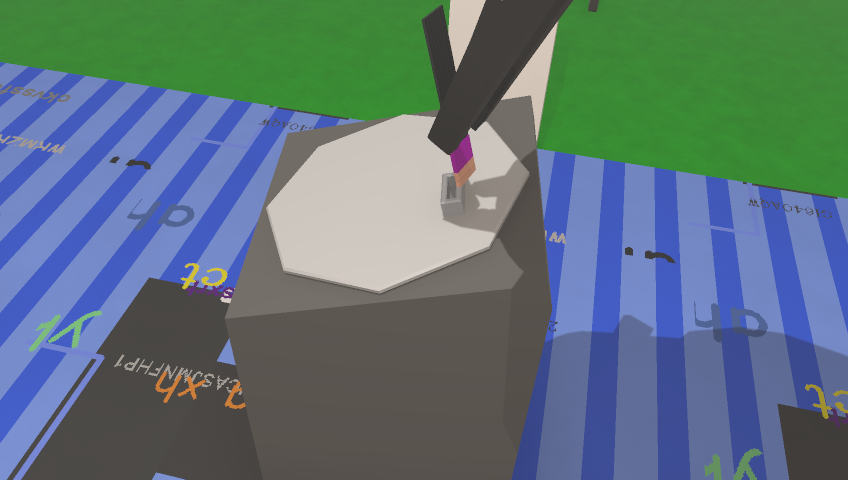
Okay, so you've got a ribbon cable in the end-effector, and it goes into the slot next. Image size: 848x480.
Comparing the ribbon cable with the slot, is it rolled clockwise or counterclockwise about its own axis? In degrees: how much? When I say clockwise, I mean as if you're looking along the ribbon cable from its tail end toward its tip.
clockwise, 25 deg

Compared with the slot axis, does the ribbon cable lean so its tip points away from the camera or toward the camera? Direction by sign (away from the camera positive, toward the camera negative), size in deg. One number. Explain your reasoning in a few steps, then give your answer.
If it were straight, the ribbon cable would be seen about 52° from end-on
It's seen about 60° from end-on
Its tail end leans 60 - 52 = 8° away from the camera, so its tip points toward the camera
Answer: -8

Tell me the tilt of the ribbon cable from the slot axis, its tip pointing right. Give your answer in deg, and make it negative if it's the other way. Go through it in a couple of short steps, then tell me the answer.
Tip at (466, 178)
30 mm back along its center line: (443, 64)
If it were straight, that would be at (442, 72)
The difference has a component of 2.6 px right
At about 4.5 px/mm, that's 2.6 / 4.5 = 0.6 mm
Its tail end leans asin(0.6 / 30) = 1° that way, so its tip points left
Answer: -1

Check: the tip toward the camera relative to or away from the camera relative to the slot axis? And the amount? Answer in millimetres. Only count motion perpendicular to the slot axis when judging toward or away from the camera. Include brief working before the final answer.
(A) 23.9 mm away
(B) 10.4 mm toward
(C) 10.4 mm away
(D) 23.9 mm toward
Tip at (466, 178), slot at (451, 186)
Gap along the axis ≈ 9.5 mm
Pushed straight in, it lands at (473, 206)
Its miss has a component of 24.9 px toward the camera
Scale that way ≈ 2.39 px/mm
Offset = 24.9 / 2.39 = 10.4 mm
Answer: B

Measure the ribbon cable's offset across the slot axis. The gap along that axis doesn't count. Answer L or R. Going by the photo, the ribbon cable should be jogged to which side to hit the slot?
L

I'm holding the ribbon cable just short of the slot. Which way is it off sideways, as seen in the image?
Right.
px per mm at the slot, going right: 3.7
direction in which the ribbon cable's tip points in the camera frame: [0.21, 0.80, 0.56]
